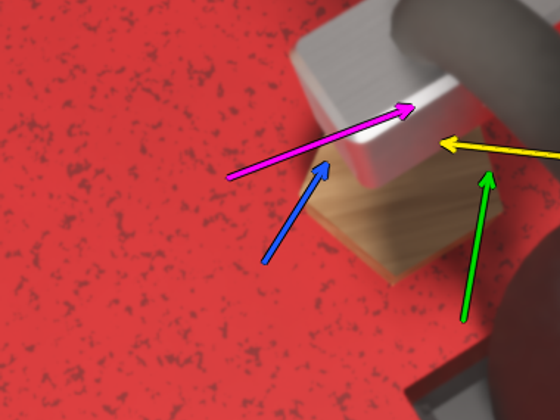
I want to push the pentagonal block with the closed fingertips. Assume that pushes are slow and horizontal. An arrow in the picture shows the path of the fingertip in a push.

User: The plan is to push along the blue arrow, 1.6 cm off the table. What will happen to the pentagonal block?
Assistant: It slides, and turns clockwise by about 30° (seen from above).
